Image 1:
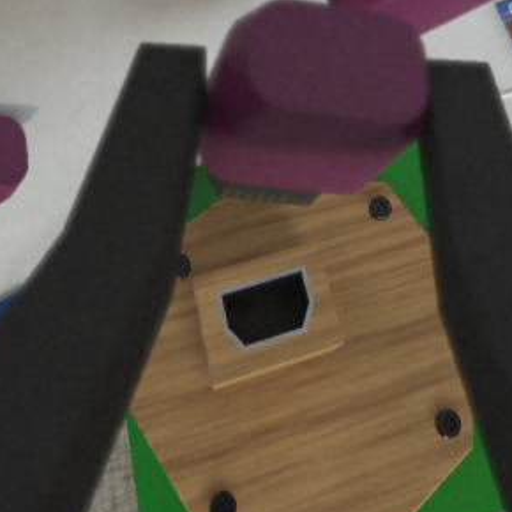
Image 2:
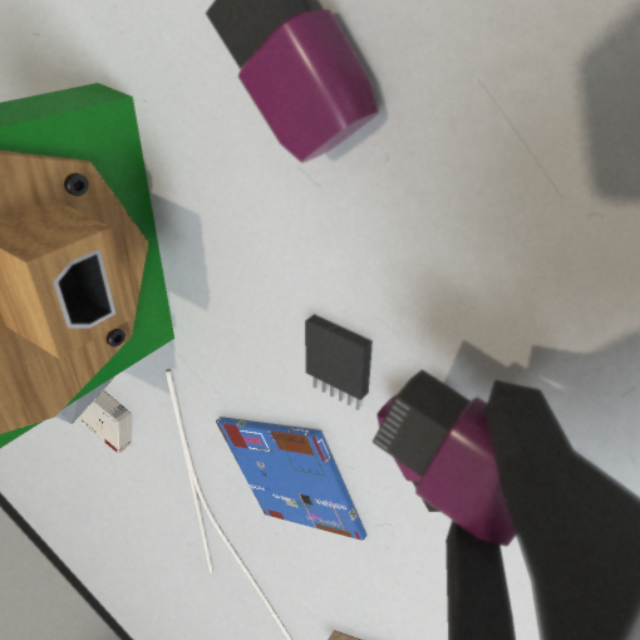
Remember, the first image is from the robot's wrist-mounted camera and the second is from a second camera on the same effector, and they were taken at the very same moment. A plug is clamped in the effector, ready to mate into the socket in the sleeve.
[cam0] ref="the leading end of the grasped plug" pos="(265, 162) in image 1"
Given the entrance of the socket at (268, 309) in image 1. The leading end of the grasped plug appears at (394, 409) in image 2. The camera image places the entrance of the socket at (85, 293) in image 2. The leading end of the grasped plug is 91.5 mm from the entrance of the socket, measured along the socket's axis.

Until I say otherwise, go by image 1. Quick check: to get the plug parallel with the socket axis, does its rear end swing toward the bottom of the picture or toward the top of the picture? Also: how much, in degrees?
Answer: 3° down
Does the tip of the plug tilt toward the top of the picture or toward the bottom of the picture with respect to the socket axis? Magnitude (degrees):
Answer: 3° down
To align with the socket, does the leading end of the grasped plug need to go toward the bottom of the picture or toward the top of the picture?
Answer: Down
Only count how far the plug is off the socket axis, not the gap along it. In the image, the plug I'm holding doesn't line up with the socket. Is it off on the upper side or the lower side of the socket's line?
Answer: upper
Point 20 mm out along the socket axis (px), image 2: (138, 323)
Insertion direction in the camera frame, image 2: [-0.87, -0.40, 0.30]
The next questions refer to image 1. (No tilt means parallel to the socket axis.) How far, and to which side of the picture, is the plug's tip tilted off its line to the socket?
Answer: 9° to the left
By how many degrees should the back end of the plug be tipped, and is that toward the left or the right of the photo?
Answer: 9°, toward the left.
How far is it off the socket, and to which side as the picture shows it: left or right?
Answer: 7 mm to the left
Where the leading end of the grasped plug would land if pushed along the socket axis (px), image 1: (239, 269)
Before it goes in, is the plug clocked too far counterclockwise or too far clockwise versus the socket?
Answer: clockwise
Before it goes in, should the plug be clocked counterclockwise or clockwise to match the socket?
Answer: counterclockwise
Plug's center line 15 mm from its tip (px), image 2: (448, 446)
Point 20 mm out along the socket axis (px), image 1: (274, 297)
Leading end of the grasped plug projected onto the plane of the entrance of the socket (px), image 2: (115, 263)
